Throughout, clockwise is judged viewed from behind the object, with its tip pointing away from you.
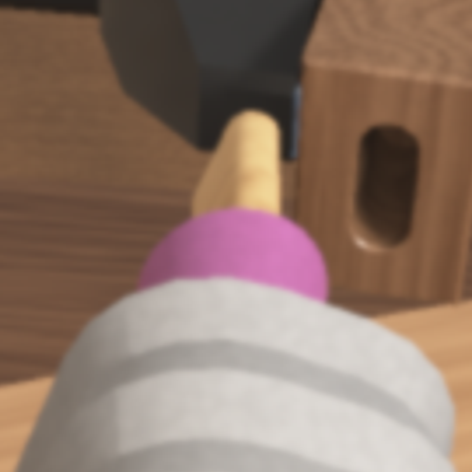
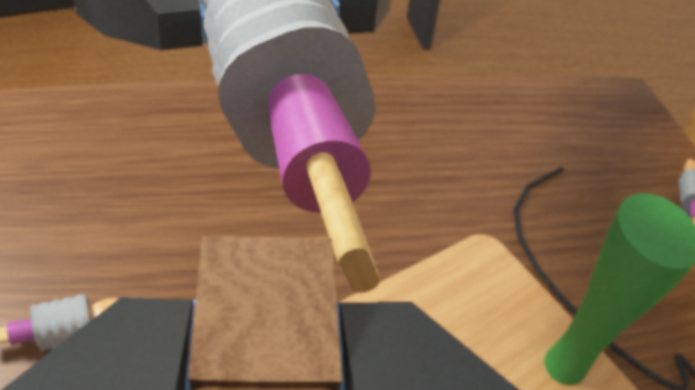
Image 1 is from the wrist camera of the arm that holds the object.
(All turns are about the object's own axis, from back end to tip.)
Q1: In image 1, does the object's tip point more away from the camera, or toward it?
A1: away
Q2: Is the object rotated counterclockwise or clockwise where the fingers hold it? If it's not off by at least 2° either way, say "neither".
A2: clockwise
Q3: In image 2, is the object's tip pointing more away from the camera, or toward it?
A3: toward
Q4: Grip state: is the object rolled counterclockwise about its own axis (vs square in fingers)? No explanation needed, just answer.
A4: no
